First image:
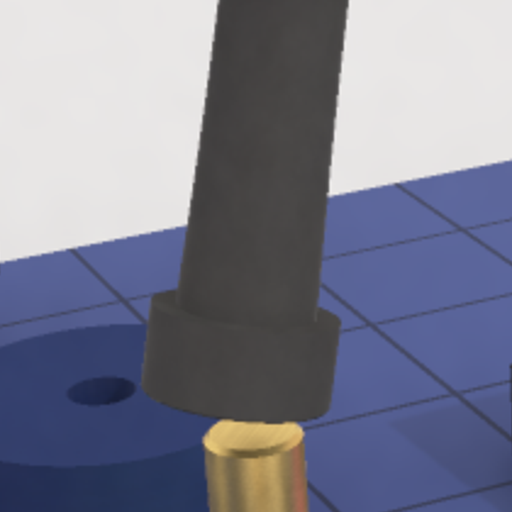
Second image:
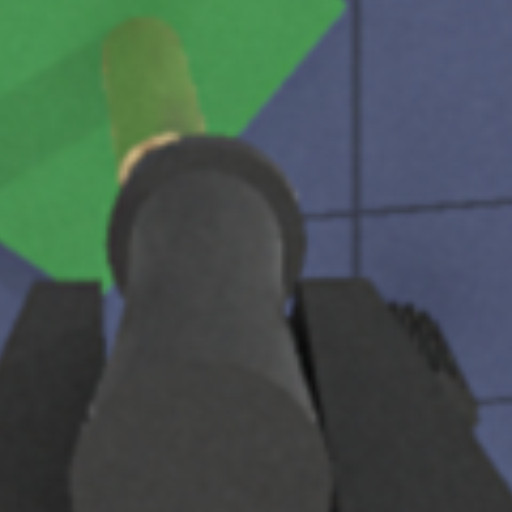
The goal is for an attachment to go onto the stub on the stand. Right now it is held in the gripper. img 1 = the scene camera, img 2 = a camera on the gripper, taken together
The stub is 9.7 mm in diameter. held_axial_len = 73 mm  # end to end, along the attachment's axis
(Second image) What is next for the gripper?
Tilt the attachment's back end 3.0° to the right and 14.5° further from the camera, pivoting on its leading end. Move the attachment 2.5 mm to the left and 3.0 mm nearer to the camera. Then guide it straight on.
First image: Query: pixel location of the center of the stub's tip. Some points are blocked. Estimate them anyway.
(252, 431)
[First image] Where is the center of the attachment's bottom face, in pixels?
(235, 398)
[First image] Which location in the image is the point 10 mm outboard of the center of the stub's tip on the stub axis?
(245, 335)
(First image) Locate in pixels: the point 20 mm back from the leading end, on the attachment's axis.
(260, 189)
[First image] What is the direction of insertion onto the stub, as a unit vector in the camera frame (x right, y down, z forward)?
[0.06, 0.92, 0.40]
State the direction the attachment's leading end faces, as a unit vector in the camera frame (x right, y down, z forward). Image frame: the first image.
[-0.13, 0.97, 0.22]
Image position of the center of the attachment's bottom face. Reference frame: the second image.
(205, 227)
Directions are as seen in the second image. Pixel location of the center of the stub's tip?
(168, 184)
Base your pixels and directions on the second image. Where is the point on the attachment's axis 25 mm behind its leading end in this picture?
(204, 283)
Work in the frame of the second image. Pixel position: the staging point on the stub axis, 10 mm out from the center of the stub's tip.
(177, 225)
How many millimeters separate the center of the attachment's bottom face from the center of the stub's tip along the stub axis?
5.2 mm
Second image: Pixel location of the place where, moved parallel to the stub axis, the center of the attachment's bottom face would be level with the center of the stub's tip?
(200, 206)
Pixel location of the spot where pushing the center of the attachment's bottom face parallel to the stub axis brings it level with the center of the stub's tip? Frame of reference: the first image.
(239, 448)
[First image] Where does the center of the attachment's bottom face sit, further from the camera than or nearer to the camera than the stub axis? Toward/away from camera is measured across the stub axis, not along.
Nearer
